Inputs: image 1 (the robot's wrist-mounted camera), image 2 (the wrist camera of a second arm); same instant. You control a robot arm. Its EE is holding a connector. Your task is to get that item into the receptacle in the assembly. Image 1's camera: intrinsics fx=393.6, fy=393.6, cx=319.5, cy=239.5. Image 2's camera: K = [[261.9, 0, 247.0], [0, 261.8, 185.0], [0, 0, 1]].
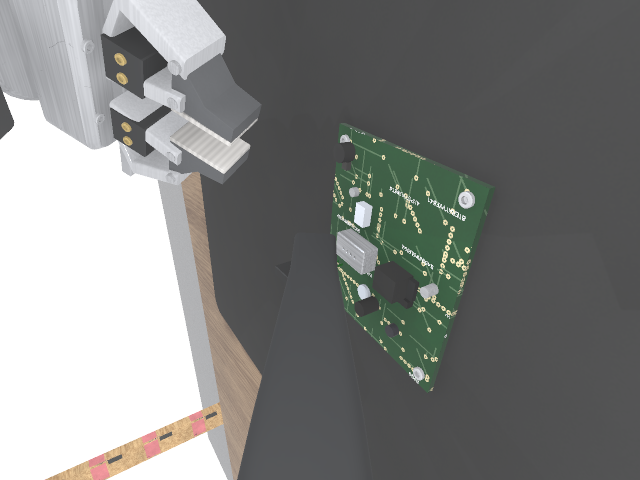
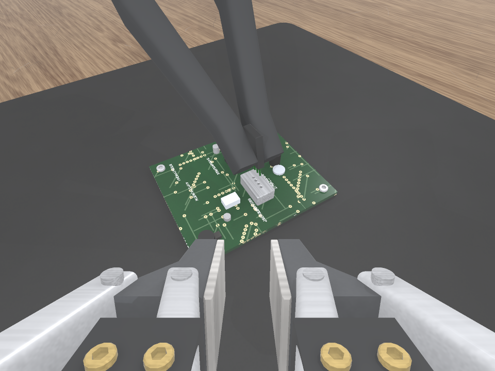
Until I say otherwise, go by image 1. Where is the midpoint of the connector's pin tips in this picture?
(336, 259)
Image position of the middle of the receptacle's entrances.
(348, 253)
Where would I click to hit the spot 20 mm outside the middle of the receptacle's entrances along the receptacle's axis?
(306, 265)
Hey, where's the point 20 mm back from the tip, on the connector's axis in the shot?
(294, 273)
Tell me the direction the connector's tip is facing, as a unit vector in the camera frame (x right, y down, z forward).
[0.78, -0.23, 0.58]
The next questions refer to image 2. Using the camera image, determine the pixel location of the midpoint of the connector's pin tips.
(256, 170)
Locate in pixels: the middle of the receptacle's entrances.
(257, 181)
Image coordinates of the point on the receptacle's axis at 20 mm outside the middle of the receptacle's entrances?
(258, 154)
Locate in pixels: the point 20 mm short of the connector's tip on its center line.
(253, 139)
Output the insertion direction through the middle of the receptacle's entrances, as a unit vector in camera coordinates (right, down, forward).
[0.00, 0.63, 0.78]
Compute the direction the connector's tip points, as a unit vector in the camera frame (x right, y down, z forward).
[0.09, 0.67, 0.73]
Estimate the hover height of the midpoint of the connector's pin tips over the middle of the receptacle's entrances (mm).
7 mm
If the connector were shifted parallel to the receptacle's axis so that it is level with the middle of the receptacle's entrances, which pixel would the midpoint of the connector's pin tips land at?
(255, 180)
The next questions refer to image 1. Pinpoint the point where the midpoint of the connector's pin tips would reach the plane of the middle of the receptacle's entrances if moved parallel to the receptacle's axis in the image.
(350, 255)
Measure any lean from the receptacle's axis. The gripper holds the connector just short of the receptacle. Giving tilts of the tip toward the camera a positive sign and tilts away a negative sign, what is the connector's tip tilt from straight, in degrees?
-6°
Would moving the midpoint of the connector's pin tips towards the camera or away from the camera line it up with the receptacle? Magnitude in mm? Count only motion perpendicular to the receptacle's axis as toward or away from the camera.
Away, 1 mm
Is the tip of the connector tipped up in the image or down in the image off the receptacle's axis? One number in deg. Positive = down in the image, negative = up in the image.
-1
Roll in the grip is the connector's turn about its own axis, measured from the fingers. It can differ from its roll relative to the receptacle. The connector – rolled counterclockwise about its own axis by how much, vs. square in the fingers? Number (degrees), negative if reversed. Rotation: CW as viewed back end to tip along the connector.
0
